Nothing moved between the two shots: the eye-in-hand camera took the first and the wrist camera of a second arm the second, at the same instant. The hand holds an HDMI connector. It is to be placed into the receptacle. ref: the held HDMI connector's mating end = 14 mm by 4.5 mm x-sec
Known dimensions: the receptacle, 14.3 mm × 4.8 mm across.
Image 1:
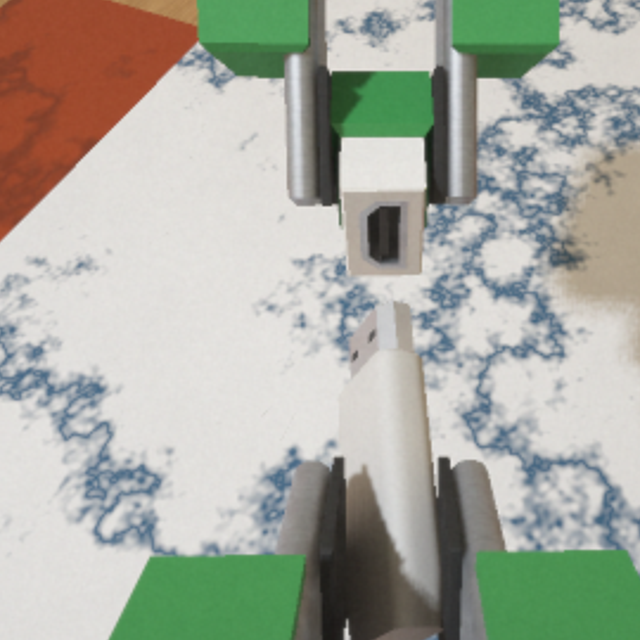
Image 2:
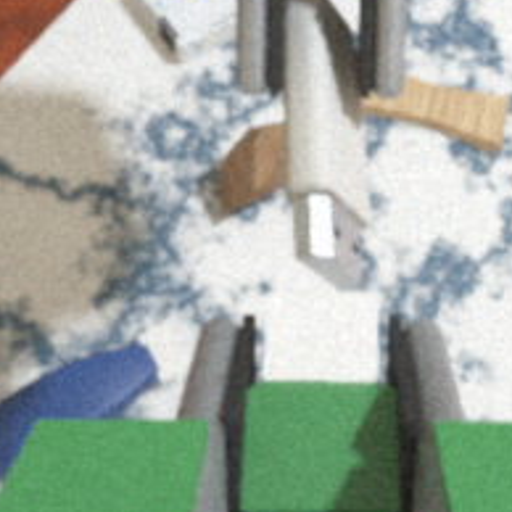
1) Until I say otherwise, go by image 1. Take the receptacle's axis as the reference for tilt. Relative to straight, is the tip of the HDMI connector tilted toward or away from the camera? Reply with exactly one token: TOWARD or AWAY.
AWAY

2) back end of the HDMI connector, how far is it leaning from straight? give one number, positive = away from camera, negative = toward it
-2°

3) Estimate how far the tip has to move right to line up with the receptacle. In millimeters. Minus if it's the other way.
1.4

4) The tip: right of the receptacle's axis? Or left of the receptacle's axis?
left

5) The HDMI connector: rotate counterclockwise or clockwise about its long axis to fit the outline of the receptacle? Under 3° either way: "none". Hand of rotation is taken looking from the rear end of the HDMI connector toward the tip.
counterclockwise

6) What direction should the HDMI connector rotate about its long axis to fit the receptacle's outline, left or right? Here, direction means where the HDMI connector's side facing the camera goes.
left

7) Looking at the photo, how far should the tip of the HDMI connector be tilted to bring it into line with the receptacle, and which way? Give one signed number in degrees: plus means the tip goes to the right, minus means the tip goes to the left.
3°

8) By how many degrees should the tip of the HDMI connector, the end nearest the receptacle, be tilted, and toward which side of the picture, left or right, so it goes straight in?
3° to the right

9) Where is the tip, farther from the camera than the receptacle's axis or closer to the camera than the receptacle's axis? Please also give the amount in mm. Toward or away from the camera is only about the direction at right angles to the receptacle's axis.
8.4 mm farther
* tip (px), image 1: (375, 324)
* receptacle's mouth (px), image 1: (383, 236)
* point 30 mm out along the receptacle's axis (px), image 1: (386, 422)
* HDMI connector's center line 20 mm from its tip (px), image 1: (383, 447)
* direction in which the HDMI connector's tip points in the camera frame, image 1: [-0.09, -0.81, 0.58]
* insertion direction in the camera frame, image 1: [-0.04, -0.83, 0.56]
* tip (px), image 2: (332, 273)
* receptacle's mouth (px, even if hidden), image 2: (321, 325)
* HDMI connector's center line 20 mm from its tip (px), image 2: (326, 145)
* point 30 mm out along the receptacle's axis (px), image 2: (323, 118)
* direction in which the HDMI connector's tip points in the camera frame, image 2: [0.05, 0.86, -0.51]
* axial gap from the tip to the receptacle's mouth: 10.4 mm
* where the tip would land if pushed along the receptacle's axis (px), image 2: (332, 347)
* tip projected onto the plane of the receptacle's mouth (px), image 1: (375, 268)

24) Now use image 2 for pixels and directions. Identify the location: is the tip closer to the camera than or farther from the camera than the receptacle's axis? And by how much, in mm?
8.4 mm farther

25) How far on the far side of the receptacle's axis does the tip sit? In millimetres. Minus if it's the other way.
8.4
